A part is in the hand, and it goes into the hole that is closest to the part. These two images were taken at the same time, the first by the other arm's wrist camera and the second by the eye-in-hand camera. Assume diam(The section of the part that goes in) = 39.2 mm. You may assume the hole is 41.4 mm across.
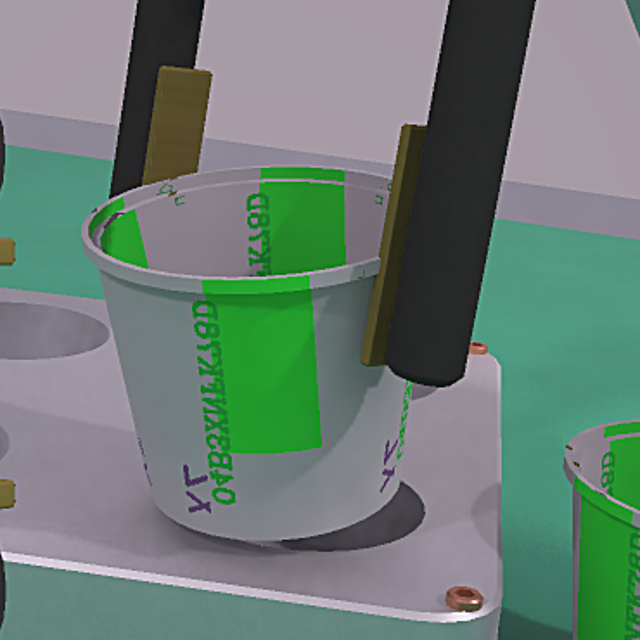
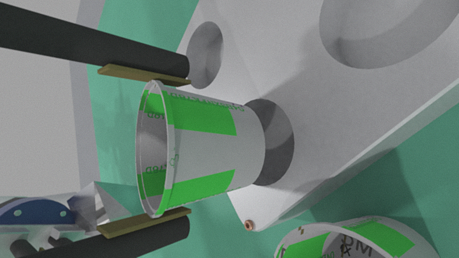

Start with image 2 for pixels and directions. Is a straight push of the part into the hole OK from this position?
No. Swing the part's tail end 9.9° towards the camera, pivoting on its leading end. Move the part 1.4 mm up in the image and 6.9 mm towards the camera. Then slide it straight in.
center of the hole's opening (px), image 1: (296, 496)
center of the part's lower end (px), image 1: (275, 476)
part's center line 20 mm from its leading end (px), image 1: (268, 358)
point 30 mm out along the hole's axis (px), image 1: (313, 317)
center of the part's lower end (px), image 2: (238, 145)
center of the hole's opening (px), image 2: (257, 142)
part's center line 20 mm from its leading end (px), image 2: (201, 146)
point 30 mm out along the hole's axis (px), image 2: (205, 143)
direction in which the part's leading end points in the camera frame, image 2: [0.85, 0.02, 0.52]
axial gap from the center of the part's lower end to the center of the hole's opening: 5.5 mm
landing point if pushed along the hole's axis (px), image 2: (246, 145)
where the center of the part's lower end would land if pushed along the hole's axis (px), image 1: (272, 508)
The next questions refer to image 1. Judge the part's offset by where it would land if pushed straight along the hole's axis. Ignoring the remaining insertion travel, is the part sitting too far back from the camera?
No.
